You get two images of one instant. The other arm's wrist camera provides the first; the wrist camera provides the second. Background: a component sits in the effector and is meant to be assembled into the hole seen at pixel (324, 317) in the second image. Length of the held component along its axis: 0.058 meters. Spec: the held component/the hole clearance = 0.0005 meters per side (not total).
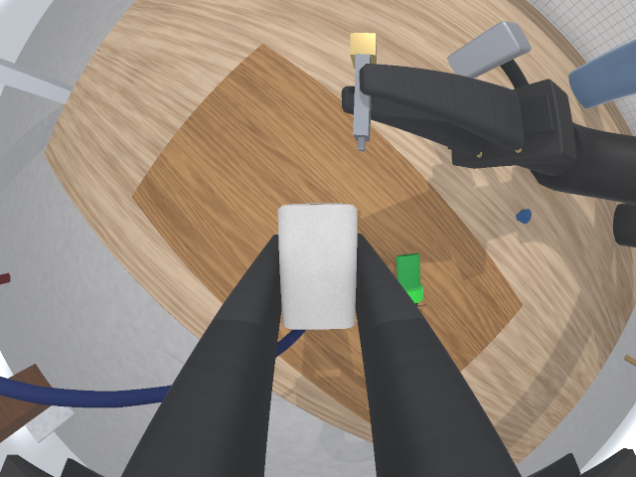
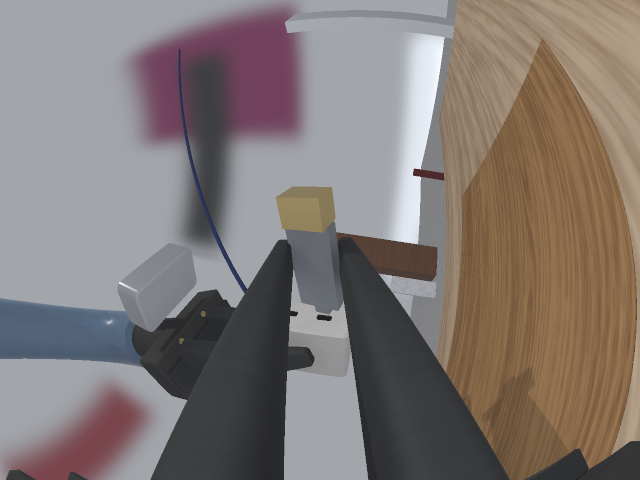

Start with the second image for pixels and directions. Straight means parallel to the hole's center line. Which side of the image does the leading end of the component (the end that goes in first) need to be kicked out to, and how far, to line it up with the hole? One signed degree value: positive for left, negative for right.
6°
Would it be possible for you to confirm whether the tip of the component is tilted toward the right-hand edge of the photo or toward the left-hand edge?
It is tilted toward the right-hand edge.
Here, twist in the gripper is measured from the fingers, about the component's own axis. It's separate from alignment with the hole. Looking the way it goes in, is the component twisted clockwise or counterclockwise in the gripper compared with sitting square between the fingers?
It's twisted clockwise in the gripper.
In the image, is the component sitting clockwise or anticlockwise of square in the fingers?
clockwise
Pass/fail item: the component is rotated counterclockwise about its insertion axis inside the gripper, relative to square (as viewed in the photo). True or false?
False
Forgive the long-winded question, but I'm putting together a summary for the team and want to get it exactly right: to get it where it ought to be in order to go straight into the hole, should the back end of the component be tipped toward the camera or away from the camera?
Away
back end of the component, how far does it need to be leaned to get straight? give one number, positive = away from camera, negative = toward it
+2°
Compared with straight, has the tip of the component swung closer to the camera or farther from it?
farther
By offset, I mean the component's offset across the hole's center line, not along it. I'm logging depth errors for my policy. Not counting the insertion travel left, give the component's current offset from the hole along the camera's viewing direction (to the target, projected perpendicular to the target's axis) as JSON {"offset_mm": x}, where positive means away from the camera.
{"offset_mm": -21.3}
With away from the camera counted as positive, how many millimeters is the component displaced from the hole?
-21.3 mm
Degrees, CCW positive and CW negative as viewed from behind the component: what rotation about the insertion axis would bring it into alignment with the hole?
14°
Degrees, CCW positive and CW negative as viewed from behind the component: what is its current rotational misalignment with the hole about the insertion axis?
-14°
